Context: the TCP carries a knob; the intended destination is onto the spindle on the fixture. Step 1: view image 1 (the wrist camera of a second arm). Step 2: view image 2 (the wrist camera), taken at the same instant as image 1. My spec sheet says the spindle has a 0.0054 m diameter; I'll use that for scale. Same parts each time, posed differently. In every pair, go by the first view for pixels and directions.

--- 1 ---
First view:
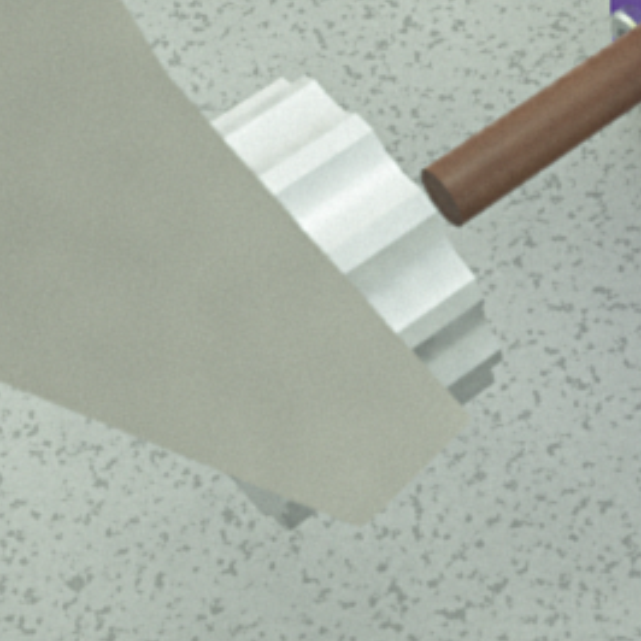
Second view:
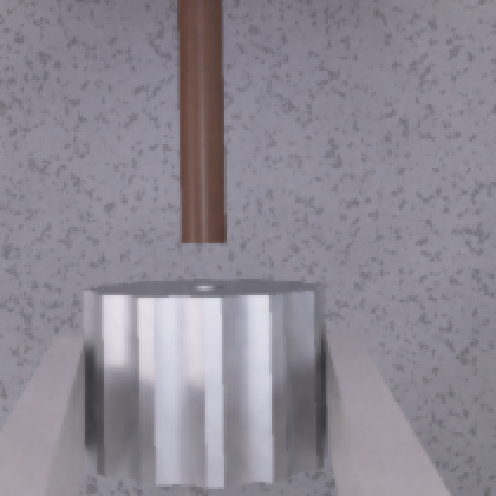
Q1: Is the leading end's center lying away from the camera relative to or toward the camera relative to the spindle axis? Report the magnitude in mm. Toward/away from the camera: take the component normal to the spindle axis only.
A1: 0.0 mm
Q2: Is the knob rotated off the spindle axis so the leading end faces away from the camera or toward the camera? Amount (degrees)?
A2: 0°
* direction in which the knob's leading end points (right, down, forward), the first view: [0.76, -0.59, 0.29]

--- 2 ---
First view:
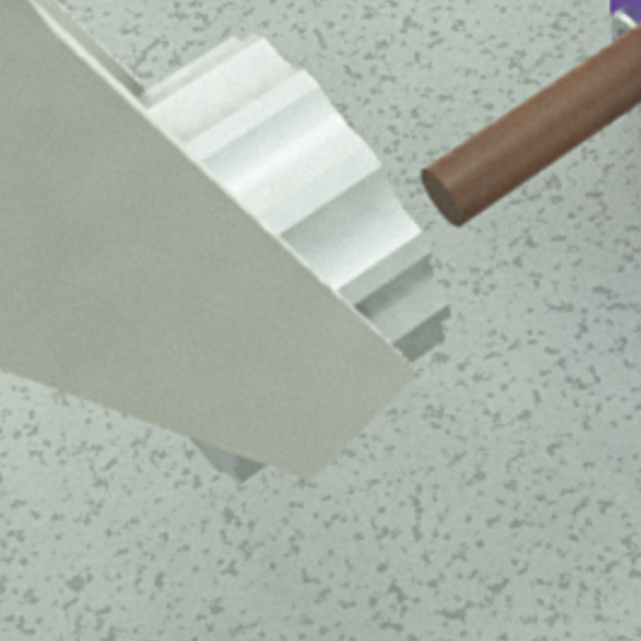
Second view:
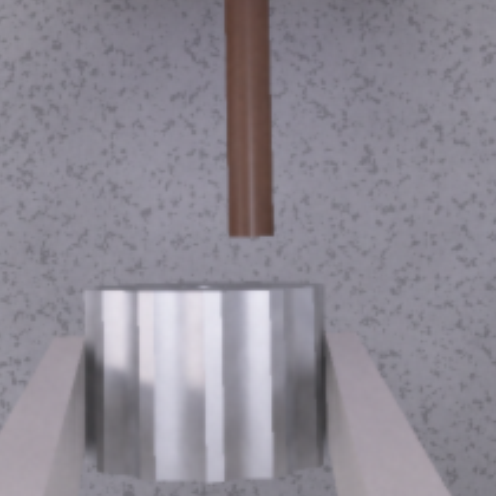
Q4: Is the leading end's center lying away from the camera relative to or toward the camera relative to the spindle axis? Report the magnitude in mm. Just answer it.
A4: 3.1 mm away
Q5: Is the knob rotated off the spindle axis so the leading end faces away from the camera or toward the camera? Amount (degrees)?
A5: 0°
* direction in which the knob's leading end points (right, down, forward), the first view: [0.76, -0.59, 0.29]

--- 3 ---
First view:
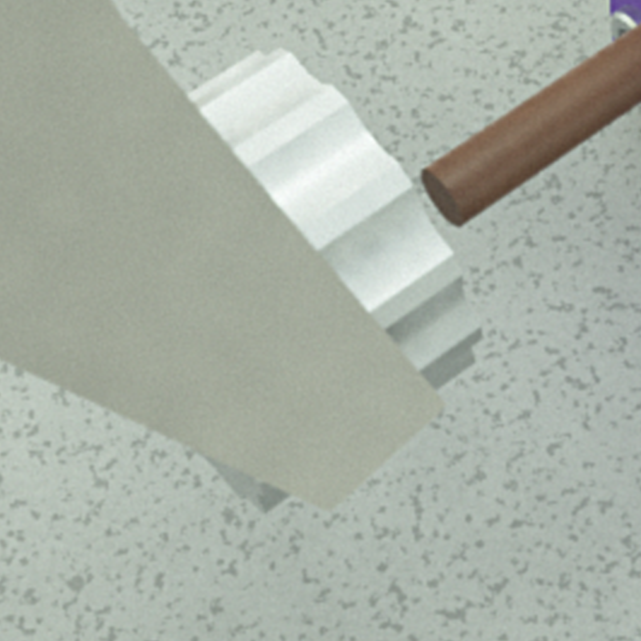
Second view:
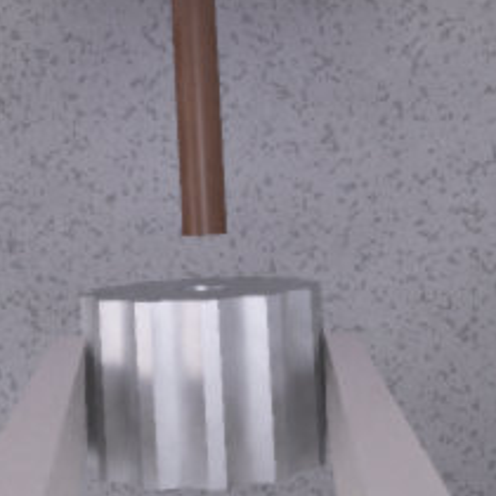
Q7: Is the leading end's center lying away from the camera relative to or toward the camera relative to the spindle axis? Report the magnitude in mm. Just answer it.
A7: 2.0 mm toward
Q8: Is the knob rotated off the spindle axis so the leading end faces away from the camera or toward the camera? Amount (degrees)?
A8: 0°
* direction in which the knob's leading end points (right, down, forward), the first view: [0.76, -0.59, 0.29]
